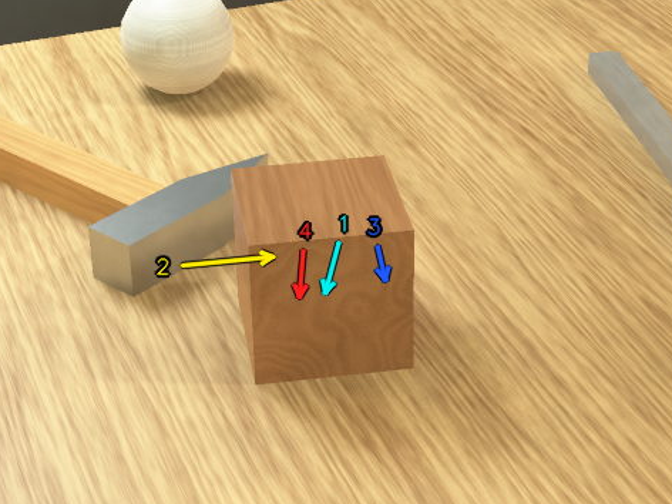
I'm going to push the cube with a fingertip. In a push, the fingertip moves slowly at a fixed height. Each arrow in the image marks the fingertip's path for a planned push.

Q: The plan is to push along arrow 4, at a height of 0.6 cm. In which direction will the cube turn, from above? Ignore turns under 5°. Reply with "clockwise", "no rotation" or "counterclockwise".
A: counterclockwise
